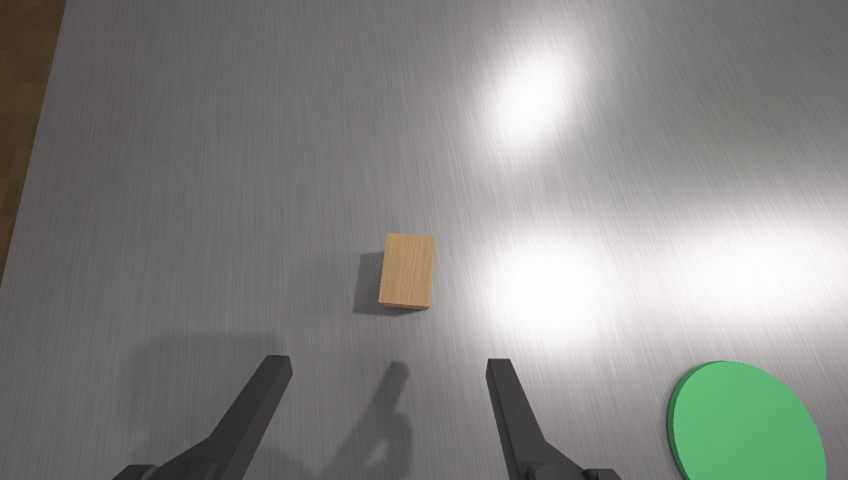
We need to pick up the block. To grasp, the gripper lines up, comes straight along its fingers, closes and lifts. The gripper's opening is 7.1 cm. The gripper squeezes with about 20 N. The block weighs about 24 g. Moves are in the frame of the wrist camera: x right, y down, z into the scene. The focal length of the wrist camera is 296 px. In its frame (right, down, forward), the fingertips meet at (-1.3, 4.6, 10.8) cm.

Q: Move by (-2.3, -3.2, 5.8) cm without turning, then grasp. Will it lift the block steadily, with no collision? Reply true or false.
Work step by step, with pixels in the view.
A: Open fingertips: (297, 263) and (424, 266)
Their height above the table: 3.1 cm
Way in: a finger hits the block at (431, 289).
Answer: false
